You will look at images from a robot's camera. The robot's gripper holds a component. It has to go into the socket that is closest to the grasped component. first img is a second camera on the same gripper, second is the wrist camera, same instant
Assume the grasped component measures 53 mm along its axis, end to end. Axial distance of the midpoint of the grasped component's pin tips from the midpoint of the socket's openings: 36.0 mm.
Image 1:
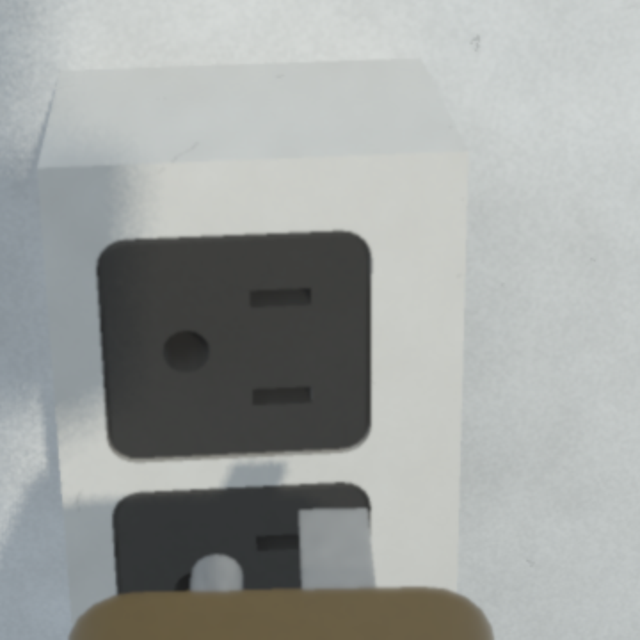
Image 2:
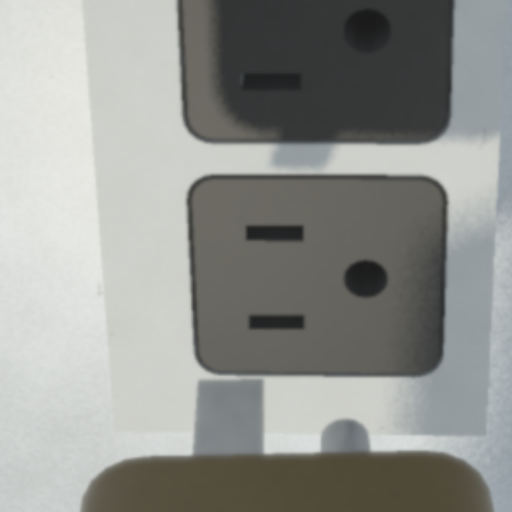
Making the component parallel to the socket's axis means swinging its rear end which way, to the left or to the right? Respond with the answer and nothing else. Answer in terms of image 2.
left
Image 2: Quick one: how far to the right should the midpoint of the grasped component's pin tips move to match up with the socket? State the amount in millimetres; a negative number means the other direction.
2.8
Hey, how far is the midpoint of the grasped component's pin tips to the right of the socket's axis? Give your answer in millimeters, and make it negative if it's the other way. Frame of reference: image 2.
-2.8
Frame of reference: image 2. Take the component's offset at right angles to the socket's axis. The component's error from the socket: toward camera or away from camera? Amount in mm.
Toward camera, 4.6 mm.
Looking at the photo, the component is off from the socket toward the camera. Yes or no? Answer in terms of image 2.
Yes
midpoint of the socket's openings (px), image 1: [237, 349]
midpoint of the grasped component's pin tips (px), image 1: [279, 571]
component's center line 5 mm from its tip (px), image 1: [279, 605]
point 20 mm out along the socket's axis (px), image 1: [244, 440]
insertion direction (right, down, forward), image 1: [-0.06, -0.34, 0.94]
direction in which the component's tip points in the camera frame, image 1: [-0.01, -0.37, 0.93]
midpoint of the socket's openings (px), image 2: [317, 278]
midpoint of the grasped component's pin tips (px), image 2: [284, 437]
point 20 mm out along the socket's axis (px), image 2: [314, 378]
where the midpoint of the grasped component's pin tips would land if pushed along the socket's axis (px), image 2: [296, 244]
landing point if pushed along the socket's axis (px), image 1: [259, 384]
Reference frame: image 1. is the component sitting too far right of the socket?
yes
